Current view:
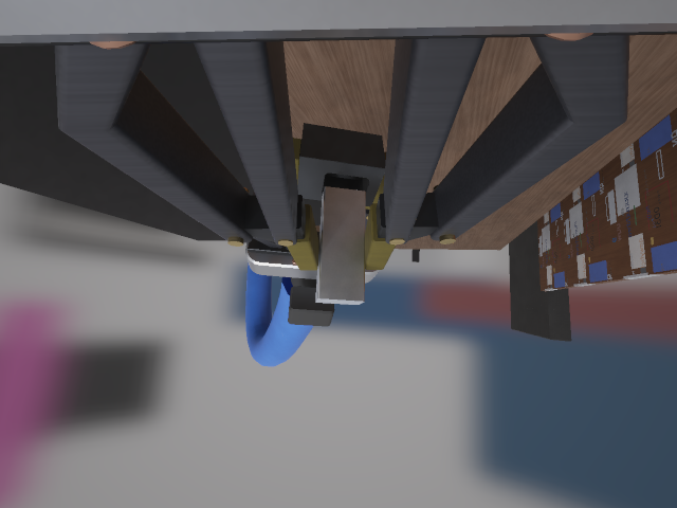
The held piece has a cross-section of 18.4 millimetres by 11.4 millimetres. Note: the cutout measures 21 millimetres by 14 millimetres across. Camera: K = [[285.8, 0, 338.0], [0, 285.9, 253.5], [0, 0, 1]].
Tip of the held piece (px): (343, 195)
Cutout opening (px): (345, 187)
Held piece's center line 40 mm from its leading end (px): (340, 281)
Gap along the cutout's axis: 8.7 mm
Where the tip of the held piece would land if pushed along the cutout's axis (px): (343, 181)

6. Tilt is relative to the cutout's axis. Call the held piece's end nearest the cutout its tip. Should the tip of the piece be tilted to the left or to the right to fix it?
The tip should be tilted to the left.

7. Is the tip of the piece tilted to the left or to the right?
The tip is tilted to the right.

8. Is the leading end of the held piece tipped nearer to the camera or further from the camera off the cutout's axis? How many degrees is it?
Nearer, 15°

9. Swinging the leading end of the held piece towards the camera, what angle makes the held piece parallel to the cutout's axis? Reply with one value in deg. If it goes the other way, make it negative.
-15

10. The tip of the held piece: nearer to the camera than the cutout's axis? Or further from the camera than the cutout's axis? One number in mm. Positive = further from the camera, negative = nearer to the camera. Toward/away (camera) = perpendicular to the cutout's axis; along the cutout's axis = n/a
-3.4

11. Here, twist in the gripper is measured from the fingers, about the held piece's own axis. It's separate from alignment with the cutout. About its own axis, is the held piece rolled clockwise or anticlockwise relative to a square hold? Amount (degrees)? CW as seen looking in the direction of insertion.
Clockwise, 10°

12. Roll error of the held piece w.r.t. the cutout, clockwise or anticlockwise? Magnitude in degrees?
0°
